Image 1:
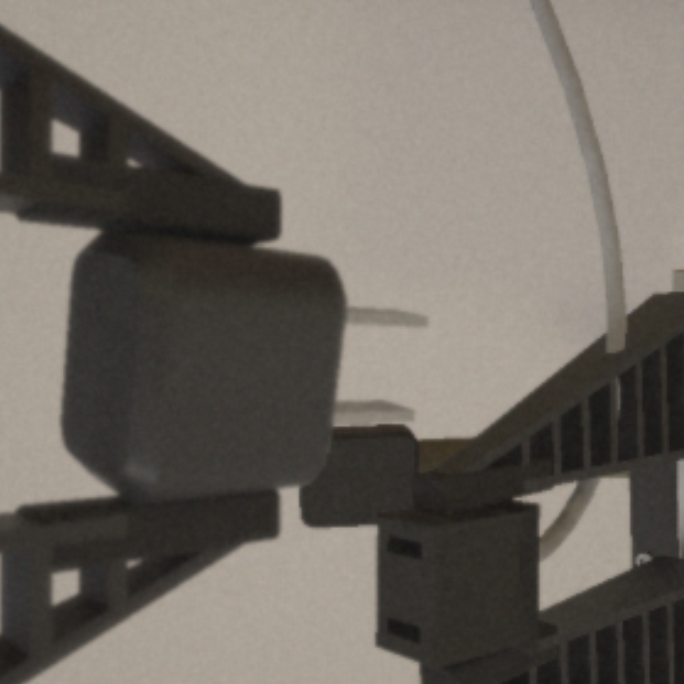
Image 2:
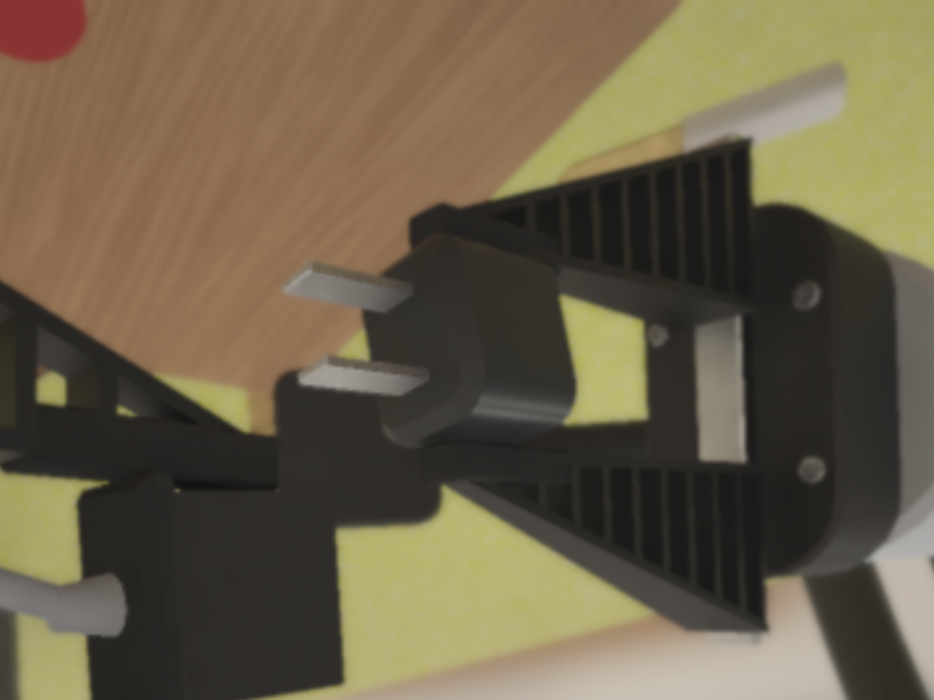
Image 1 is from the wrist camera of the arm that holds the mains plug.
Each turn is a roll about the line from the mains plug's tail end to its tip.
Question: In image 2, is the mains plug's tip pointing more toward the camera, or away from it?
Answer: toward
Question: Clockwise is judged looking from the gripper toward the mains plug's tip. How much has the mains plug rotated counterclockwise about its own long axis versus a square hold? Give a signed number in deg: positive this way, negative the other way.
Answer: -11
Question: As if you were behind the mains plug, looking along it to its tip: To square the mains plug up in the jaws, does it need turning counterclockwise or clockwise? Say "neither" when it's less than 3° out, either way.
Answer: counterclockwise
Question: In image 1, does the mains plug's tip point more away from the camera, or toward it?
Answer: away
